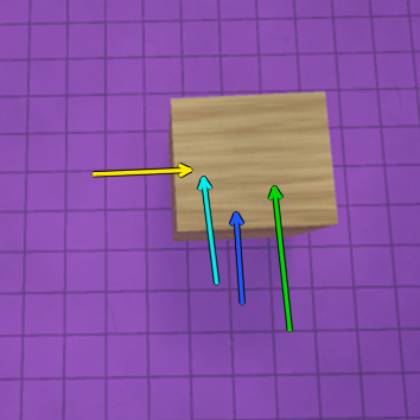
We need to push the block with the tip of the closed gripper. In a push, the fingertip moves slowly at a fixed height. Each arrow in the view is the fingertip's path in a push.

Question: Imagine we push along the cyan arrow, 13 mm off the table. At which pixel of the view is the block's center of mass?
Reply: (239, 176)

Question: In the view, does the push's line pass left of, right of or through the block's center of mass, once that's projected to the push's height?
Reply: Left of it

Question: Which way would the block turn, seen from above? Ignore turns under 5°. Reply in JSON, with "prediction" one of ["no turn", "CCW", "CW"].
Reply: {"prediction": "CW"}
